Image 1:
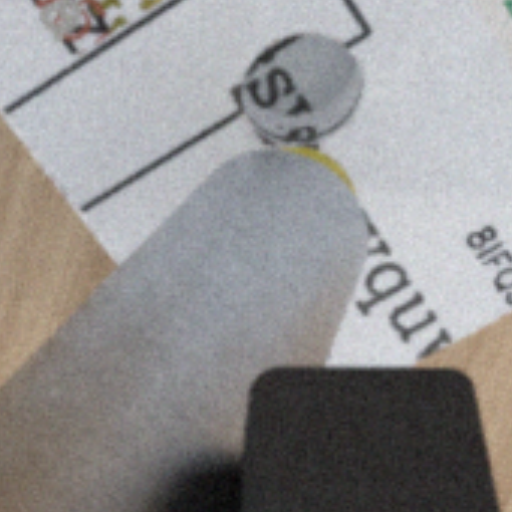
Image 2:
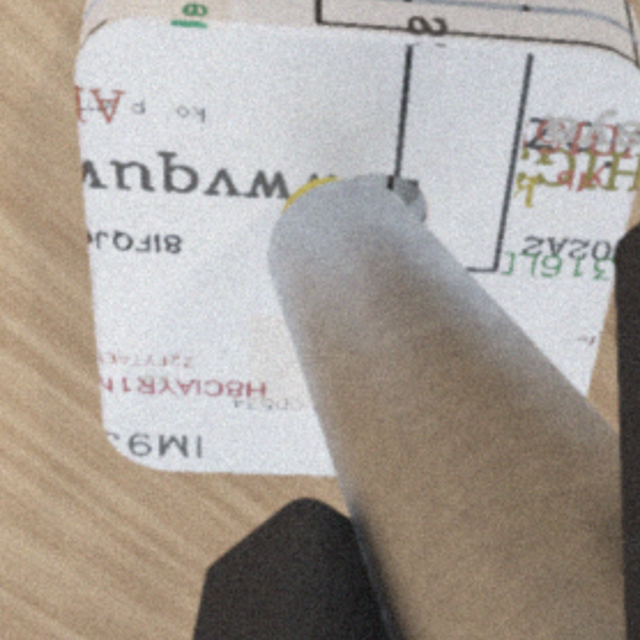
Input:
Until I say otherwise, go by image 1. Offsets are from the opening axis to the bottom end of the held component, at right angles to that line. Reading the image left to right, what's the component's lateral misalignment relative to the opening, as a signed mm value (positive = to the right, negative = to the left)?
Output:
-1.2 mm
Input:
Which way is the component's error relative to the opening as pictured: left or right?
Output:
Left
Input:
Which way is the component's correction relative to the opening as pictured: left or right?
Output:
Right
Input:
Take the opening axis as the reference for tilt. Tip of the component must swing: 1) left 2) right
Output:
1
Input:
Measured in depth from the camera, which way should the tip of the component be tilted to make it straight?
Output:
Toward the camera
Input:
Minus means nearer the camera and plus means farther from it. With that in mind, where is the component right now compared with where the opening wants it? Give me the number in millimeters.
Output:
+4.8 mm
